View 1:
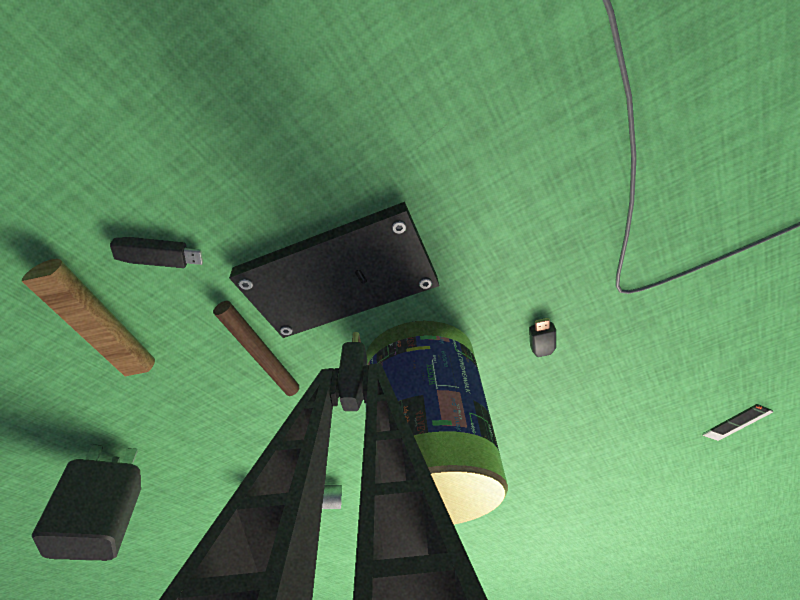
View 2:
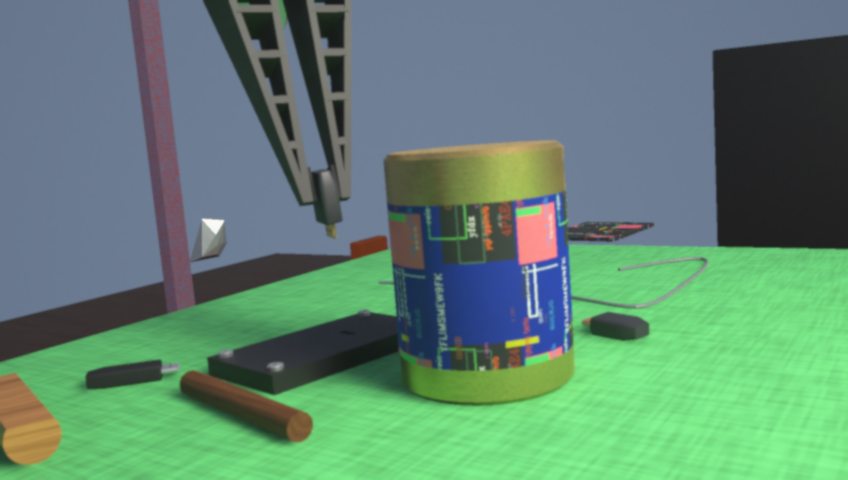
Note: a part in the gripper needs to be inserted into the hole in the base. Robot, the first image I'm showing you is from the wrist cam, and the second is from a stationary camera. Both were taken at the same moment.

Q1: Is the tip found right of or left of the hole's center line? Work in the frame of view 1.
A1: left

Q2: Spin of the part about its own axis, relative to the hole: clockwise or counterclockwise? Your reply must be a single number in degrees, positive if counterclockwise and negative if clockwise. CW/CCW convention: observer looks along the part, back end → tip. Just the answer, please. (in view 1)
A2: -18

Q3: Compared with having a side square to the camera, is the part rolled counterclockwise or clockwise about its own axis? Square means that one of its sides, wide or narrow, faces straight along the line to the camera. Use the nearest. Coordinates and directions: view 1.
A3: counterclockwise

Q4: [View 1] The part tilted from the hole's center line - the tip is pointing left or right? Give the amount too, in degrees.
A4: right, 5 degrees

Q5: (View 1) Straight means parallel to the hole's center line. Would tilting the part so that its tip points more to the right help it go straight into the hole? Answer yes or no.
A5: no

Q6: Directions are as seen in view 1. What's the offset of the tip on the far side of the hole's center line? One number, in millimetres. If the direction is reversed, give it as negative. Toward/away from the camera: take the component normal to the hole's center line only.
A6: -4.3

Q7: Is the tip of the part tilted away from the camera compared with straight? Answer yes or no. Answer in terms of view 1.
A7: no
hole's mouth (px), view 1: (361, 276)
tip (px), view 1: (357, 338)
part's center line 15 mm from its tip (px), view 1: (353, 370)
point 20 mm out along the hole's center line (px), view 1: (361, 305)
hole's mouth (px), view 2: (347, 332)
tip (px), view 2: (332, 236)
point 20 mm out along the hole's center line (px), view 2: (343, 288)
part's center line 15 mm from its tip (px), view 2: (326, 203)
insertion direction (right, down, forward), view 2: [0.08, 0.99, 0.14]
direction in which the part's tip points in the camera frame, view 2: [0.14, 0.96, 0.24]
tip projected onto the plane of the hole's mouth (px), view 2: (341, 331)
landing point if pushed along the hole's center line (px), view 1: (357, 269)

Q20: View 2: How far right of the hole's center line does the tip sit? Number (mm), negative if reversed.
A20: -2.9

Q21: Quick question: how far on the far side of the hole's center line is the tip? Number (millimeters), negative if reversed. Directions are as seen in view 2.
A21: +3.7

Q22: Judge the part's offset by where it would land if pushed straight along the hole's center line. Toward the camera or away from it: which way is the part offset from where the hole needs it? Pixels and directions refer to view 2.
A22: Away
